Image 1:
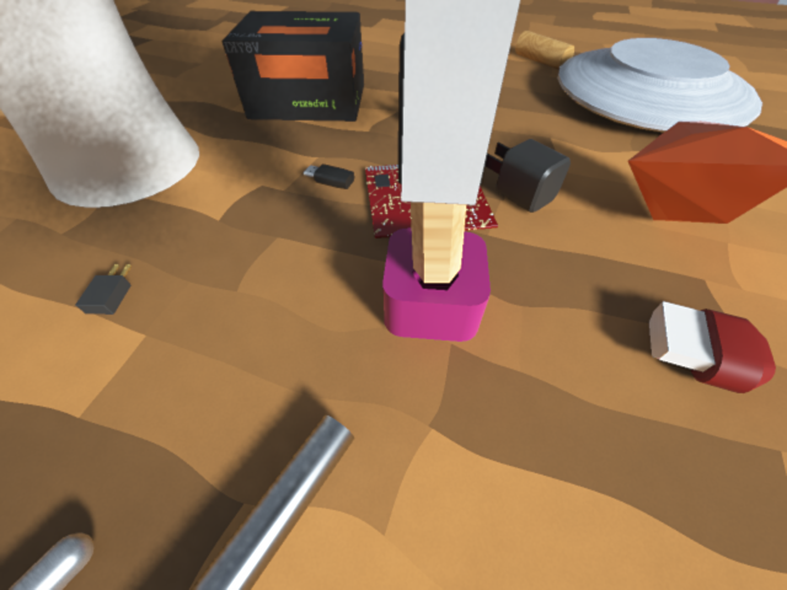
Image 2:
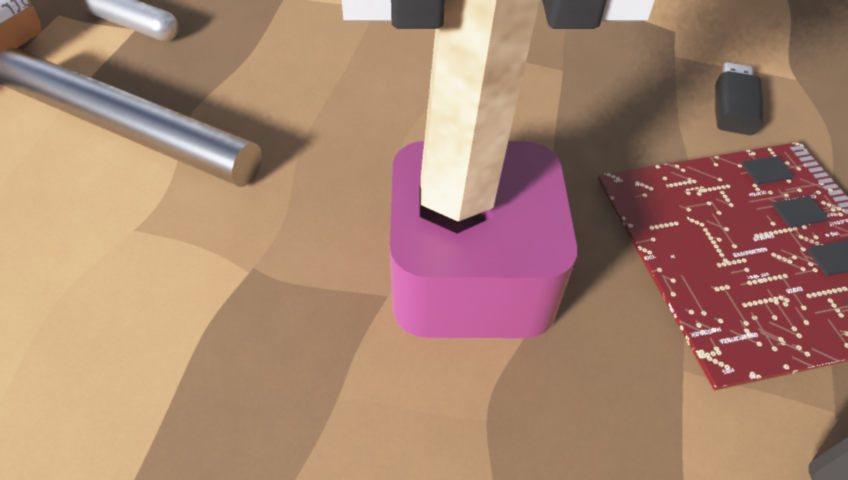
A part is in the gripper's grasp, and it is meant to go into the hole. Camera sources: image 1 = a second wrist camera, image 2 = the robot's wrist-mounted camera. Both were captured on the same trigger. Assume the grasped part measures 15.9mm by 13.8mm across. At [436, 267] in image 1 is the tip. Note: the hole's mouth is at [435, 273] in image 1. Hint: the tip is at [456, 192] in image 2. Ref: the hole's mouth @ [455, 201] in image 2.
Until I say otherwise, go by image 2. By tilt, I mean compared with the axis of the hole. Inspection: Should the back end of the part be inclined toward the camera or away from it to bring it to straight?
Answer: The back end should be inclined 5° toward the camera.
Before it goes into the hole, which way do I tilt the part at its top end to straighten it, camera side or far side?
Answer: Camera side
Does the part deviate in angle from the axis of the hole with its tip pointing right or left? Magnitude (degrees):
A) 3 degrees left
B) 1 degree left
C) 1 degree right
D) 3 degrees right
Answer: A
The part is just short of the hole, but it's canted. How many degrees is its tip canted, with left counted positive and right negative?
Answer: +3°
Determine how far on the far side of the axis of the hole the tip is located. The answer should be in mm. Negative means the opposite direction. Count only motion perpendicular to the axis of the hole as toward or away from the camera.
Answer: -0.1
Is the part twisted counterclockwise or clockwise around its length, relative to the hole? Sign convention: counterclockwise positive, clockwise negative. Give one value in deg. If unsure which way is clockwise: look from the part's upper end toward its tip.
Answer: 0
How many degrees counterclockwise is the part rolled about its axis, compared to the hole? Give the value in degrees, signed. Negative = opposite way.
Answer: 0
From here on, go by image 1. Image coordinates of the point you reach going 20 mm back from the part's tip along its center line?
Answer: [437, 219]
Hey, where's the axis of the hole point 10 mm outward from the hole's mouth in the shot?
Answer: [438, 253]
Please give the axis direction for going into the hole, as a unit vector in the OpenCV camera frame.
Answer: [0.00, 0.62, 0.79]
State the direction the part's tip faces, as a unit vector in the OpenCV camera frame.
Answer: [0.07, 0.67, 0.74]
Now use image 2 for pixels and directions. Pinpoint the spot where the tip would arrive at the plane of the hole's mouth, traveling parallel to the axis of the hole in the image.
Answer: [455, 201]
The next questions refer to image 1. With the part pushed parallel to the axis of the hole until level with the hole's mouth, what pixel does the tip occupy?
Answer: [435, 273]
